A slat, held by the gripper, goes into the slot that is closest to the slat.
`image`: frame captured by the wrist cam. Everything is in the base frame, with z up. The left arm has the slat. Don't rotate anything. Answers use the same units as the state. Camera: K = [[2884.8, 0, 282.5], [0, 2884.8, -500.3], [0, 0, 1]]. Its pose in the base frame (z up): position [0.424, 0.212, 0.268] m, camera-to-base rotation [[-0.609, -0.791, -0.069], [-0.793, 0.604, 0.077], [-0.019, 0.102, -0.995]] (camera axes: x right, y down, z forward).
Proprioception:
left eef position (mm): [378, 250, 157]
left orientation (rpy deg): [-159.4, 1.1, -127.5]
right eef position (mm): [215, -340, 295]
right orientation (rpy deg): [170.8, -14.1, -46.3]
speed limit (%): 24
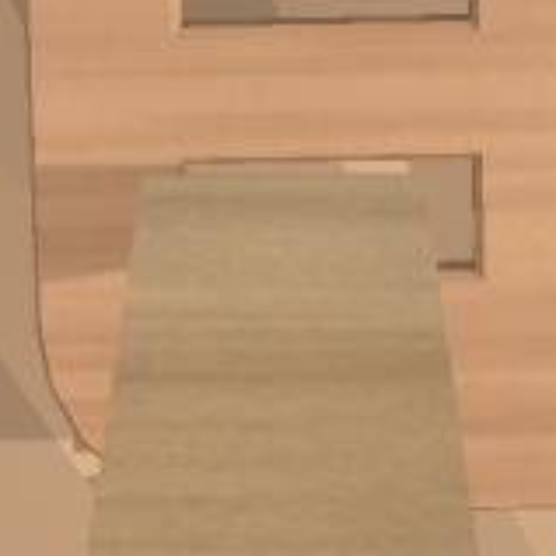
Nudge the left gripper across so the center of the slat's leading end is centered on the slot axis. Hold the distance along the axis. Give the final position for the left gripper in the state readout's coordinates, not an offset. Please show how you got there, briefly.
Now at [378, 250, 157]
Move by [-4, -1, 0]
x: 378 - 4 = 374
y: 250 - 1 = 249
z: 157 + 0 = 157
=> [374, 249, 157]

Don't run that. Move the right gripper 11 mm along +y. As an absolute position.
[215, -329, 295]
